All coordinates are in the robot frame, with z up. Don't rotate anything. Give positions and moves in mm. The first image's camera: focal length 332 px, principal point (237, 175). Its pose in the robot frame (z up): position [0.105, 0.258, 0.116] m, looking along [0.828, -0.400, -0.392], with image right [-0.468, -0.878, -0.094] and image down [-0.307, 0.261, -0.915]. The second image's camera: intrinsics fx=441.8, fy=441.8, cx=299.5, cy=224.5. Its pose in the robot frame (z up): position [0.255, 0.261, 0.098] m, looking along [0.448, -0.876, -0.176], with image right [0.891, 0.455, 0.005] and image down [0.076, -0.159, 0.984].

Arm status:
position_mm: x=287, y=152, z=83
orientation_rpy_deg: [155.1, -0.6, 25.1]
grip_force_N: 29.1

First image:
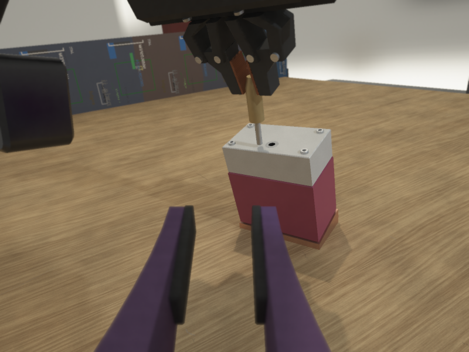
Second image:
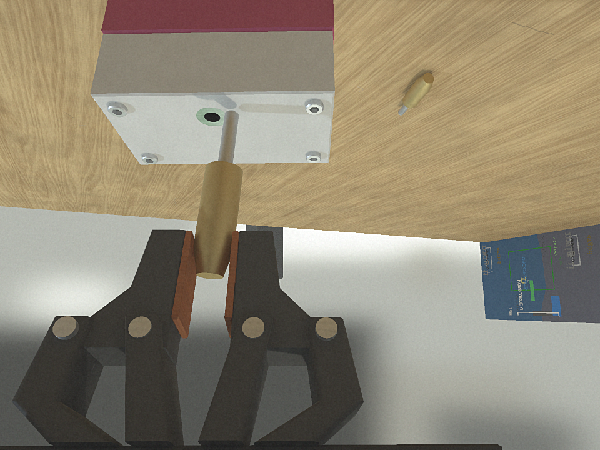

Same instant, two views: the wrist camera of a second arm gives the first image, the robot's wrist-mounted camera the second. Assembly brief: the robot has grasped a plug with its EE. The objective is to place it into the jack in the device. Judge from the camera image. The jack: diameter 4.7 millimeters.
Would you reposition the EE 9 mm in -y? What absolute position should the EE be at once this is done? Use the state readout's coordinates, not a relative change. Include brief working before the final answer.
Now at x=287, y=152, z=83
Move by x=0, y=-9, z=0
x: 287 + 0 = 287
y: 152 - 9 = 143
z: 83 + 0 = 83
So: x=287, y=143, z=83
